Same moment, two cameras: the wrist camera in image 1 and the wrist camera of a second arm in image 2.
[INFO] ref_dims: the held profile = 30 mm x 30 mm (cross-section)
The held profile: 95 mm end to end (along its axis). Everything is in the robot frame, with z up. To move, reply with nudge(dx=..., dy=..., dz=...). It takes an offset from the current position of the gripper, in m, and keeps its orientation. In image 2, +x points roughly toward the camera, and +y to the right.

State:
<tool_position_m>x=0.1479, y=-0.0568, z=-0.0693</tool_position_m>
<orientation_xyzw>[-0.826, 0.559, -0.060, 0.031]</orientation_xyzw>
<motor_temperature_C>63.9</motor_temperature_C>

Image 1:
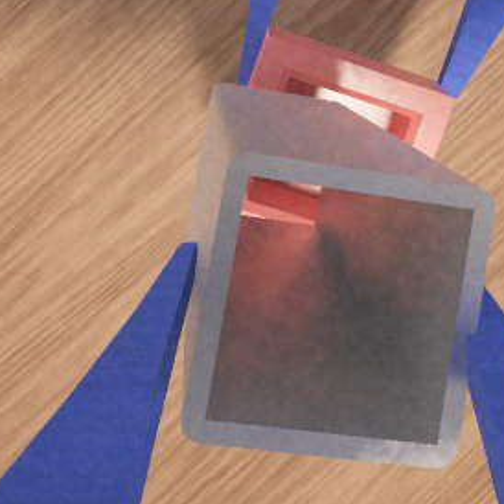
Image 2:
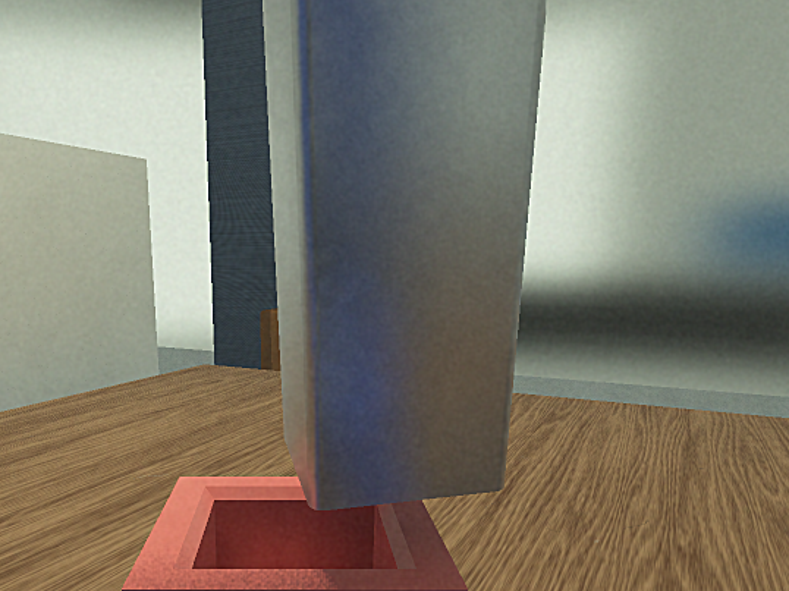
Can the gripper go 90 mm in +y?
nudge(dx=0.0000, dy=0.0900, dz=0.0000)
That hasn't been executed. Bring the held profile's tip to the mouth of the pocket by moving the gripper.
nudge(dx=0.0019, dy=-0.0148, dz=-0.0105)
